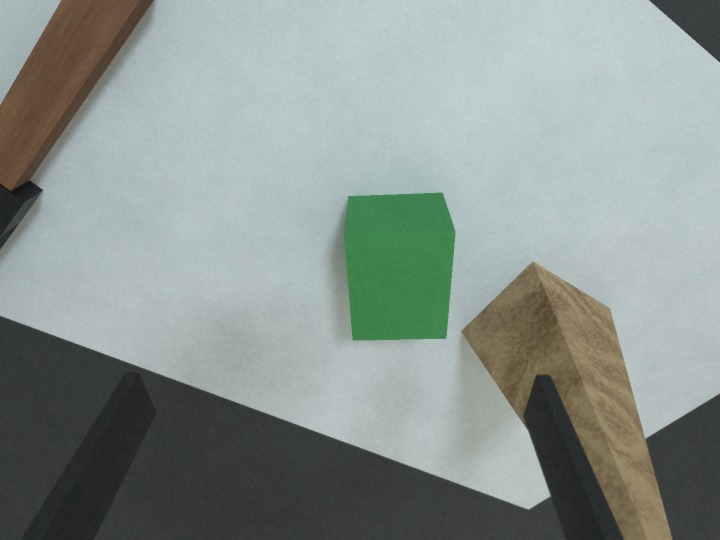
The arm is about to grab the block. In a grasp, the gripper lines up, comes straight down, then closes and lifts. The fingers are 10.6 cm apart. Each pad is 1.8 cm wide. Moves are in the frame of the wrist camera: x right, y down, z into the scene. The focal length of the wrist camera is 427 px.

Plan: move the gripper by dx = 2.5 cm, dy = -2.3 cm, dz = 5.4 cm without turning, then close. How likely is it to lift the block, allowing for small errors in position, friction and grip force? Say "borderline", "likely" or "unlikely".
unlikely

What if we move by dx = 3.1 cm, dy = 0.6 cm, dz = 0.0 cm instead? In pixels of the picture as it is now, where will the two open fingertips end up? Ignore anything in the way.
(260, 412) and (641, 416)

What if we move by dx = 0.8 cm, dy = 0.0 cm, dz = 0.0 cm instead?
(179, 390) and (558, 394)

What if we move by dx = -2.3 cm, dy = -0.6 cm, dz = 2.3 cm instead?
(116, 352) and (431, 354)

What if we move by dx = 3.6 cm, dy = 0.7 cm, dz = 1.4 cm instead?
(286, 399) and (626, 402)
